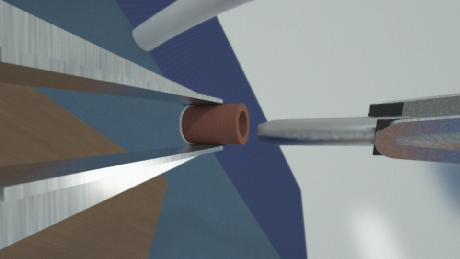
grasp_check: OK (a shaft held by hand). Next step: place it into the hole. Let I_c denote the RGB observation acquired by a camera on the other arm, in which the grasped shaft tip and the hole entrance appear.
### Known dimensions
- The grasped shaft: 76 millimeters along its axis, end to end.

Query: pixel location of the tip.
[259, 132]

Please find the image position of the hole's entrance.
[243, 124]

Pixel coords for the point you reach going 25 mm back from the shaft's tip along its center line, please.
[300, 132]

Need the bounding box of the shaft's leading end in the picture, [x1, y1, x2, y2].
[257, 124, 261, 141]

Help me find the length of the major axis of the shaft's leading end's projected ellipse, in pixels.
17 px

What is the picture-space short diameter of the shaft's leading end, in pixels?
4 px

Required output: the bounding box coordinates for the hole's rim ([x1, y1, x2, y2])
[238, 110, 247, 137]

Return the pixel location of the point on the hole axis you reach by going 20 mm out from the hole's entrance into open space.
[274, 123]

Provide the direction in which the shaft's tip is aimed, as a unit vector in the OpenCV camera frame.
[-0.93, 0.02, 0.37]

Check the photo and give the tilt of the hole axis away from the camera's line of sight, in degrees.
72°

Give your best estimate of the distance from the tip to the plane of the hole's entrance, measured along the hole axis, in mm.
9 mm

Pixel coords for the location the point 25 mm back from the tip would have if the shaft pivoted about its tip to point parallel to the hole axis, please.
[300, 132]

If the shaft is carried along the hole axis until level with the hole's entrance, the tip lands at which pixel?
[245, 132]

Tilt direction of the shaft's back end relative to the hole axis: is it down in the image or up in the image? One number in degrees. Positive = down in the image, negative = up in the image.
-1
